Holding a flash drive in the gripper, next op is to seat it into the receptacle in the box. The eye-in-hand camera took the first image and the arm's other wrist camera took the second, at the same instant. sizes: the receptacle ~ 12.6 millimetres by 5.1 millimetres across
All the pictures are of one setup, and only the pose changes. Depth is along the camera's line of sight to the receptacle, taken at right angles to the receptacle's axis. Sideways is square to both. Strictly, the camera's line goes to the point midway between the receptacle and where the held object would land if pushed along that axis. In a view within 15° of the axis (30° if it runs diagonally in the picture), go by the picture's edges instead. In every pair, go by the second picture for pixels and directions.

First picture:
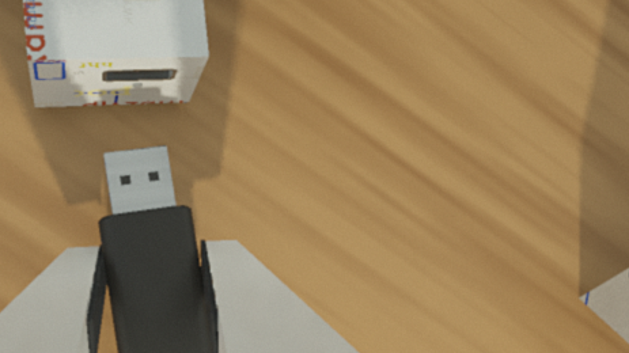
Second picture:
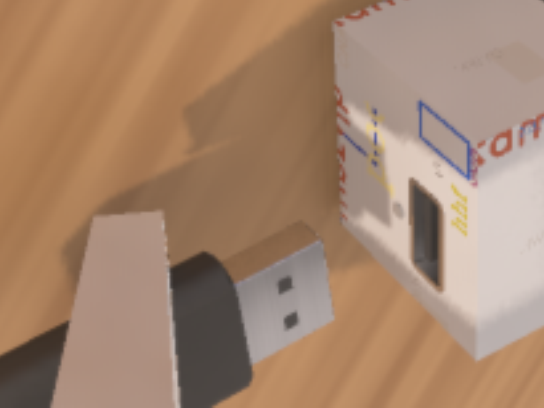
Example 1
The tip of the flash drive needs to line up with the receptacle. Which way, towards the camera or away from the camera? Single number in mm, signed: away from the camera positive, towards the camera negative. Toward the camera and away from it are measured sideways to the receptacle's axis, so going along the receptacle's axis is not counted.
1.3

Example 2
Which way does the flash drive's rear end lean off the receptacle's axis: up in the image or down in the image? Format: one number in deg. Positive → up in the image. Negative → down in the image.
-2

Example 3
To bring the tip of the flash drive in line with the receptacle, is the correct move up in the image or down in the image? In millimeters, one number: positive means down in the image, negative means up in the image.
1.7

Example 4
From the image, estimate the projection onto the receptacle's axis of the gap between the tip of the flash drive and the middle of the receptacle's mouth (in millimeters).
14.9 mm

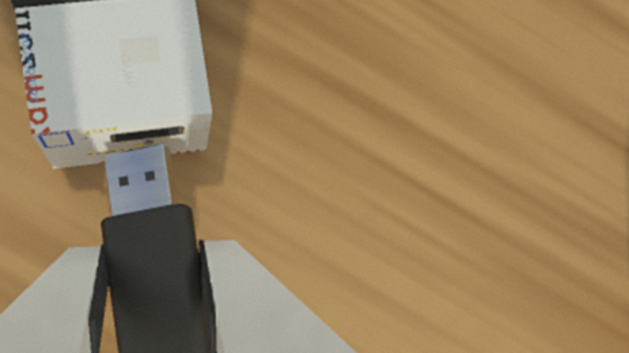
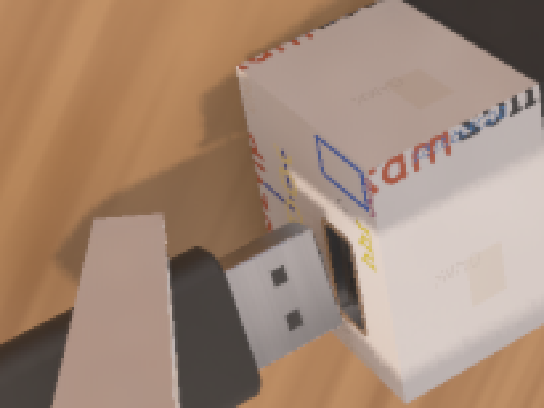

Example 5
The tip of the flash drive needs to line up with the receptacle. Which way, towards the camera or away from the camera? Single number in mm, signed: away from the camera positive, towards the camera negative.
1.6

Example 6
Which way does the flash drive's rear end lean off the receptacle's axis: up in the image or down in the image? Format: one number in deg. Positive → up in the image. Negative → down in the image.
0

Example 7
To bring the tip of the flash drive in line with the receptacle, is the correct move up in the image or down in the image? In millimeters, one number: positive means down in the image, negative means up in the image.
1.9

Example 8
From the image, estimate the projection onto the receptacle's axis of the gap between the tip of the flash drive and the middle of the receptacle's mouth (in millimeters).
3.1 mm

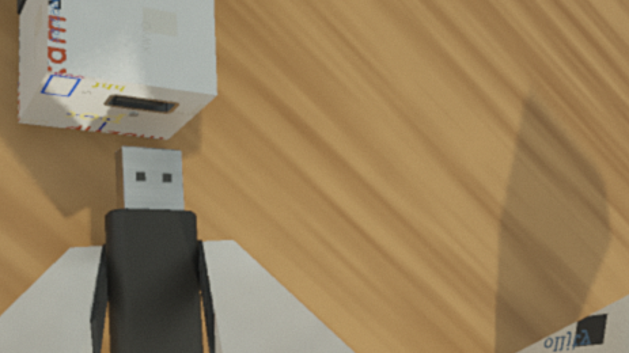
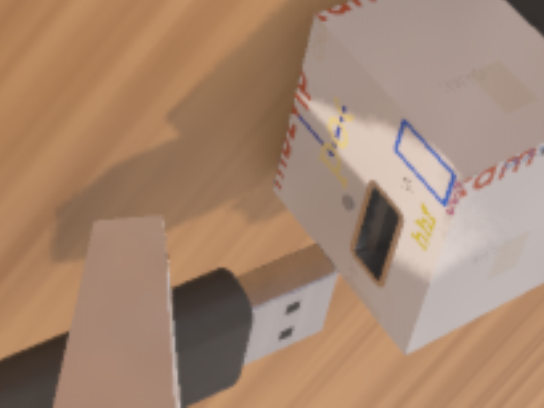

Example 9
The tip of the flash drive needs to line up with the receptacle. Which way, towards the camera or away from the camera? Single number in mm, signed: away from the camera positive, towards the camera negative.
1.1

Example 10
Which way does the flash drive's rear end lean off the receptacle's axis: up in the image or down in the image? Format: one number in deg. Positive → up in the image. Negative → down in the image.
2

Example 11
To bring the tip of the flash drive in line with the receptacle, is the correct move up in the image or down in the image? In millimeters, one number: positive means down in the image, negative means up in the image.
-2.6

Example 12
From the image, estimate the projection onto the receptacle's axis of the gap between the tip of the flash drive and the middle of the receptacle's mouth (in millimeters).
10.4 mm

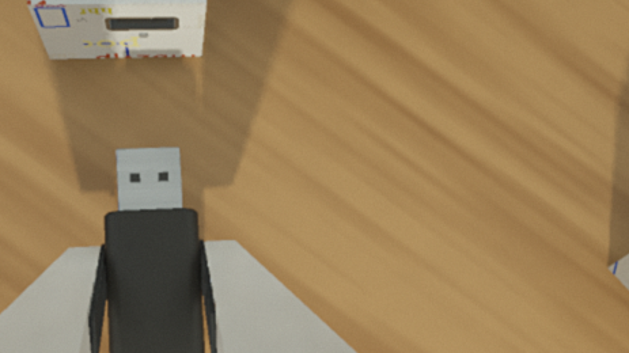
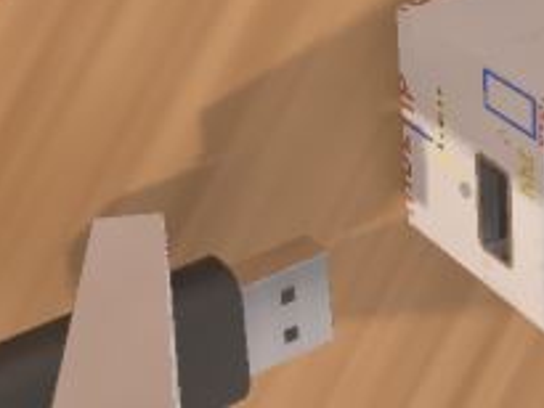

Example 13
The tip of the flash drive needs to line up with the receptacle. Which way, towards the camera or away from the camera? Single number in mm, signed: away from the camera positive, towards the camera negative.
0.0

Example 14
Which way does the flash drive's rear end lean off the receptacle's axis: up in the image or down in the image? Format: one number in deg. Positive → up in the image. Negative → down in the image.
0

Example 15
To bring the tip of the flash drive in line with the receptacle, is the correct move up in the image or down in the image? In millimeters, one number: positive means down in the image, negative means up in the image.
0.0

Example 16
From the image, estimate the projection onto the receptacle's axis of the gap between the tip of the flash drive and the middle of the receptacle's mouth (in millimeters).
25.3 mm

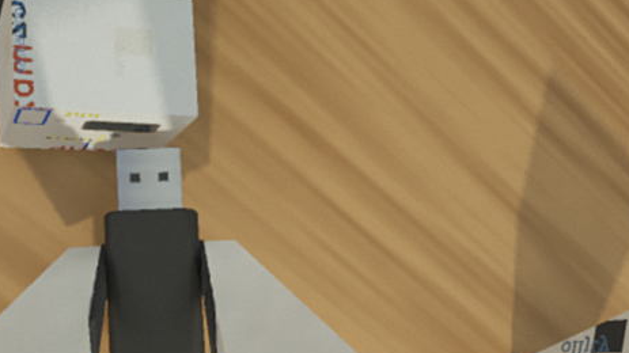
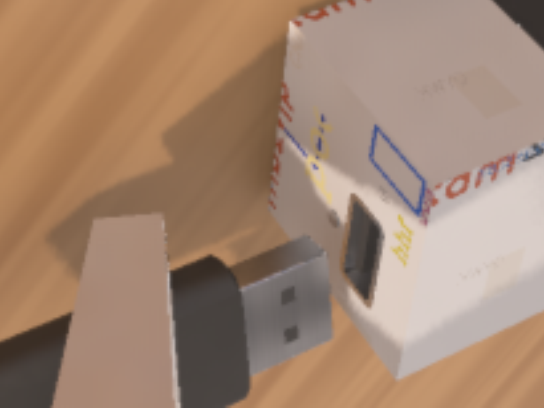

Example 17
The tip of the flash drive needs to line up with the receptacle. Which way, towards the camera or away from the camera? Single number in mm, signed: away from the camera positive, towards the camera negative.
-5.3

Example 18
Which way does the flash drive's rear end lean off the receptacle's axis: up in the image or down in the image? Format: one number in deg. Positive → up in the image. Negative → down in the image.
0

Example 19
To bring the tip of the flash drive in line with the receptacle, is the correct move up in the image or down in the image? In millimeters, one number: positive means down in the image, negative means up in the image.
-1.8

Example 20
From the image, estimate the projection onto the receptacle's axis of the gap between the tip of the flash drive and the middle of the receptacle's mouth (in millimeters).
4.0 mm

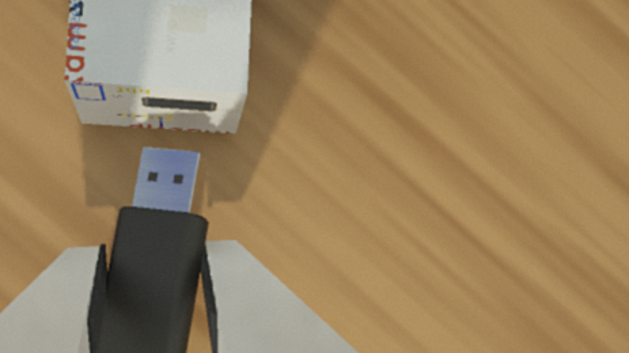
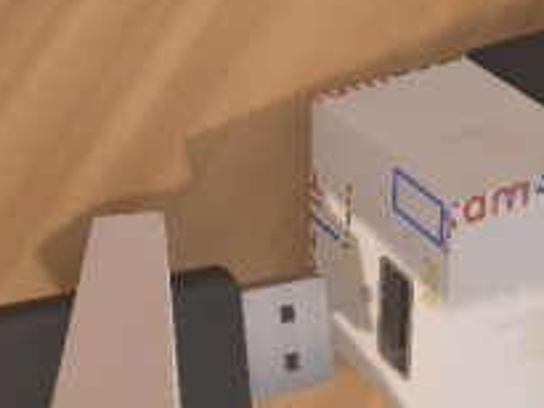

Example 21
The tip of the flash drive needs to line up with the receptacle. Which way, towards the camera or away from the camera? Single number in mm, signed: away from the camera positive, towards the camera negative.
-1.6

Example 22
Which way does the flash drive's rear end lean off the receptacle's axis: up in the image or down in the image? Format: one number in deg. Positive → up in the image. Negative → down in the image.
5

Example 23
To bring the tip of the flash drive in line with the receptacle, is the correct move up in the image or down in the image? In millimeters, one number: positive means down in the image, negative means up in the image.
1.8

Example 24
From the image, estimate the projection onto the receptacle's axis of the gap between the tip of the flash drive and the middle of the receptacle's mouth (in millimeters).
8.8 mm
